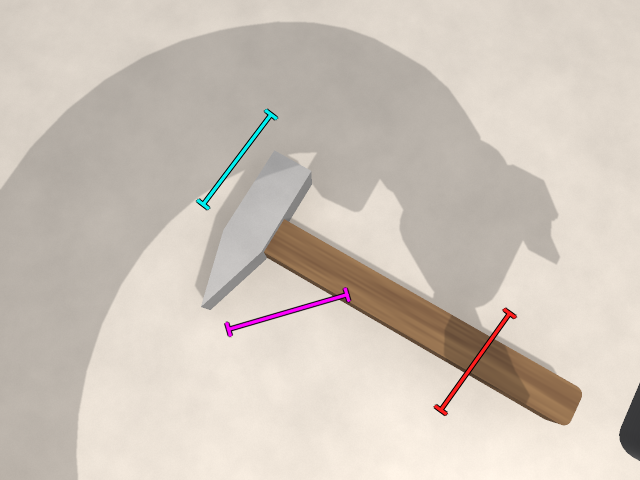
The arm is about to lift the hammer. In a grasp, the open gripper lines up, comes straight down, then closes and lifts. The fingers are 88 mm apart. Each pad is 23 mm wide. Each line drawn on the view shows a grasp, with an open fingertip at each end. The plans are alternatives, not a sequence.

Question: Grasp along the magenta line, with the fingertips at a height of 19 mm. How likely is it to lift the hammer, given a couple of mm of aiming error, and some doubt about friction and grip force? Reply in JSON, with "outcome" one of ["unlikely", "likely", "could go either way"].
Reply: {"outcome": "unlikely"}

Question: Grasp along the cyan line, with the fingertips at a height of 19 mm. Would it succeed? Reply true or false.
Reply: false
